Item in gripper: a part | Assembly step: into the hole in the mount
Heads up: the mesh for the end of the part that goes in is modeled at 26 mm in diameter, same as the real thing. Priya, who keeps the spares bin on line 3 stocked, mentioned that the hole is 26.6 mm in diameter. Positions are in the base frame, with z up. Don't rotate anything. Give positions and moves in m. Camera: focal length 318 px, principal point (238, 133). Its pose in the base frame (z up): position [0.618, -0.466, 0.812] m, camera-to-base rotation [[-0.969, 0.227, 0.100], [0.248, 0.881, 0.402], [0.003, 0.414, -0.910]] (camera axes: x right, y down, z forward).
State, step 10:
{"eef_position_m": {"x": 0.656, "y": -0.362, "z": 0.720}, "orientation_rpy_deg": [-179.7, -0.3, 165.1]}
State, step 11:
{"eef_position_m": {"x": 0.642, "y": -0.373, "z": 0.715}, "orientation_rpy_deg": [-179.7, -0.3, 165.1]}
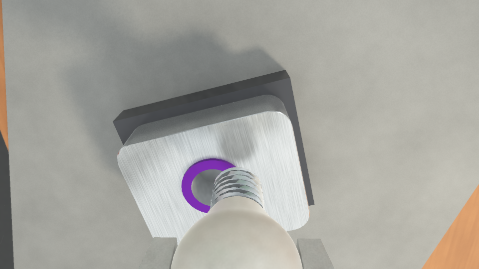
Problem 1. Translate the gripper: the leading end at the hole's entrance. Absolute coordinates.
{"x": 0.660, "y": -0.362, "z": 0.694}

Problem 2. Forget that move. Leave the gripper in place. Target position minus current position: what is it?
{"x": 0.000, "y": 0.000, "z": 0.000}

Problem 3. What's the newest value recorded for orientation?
[-179.7, -0.3, 165.1]

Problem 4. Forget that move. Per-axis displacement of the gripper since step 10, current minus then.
{"x": -0.014, "y": -0.011, "z": -0.005}
